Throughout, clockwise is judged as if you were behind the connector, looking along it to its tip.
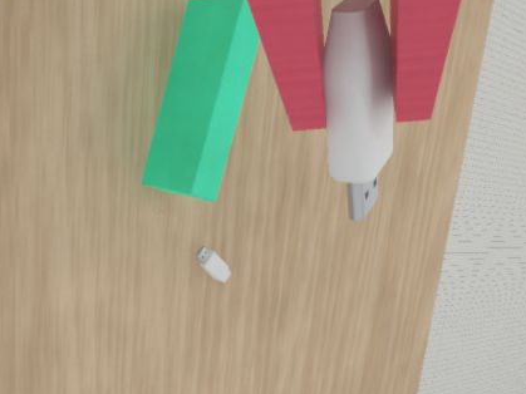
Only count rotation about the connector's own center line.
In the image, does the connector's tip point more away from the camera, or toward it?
Away
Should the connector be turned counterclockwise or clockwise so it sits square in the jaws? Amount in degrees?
21° counterclockwise
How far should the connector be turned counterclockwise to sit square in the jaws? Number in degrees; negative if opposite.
21
